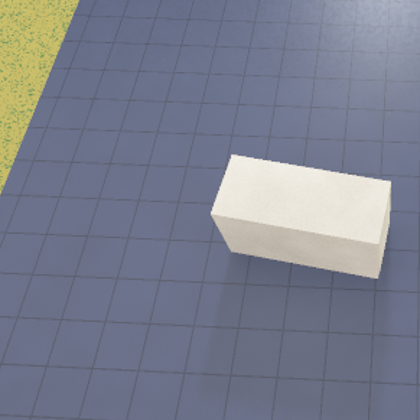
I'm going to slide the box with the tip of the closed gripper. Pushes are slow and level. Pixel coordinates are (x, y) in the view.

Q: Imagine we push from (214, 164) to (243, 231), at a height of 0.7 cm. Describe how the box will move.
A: It slides, and turns counterclockwise by about 20° (seen from above).
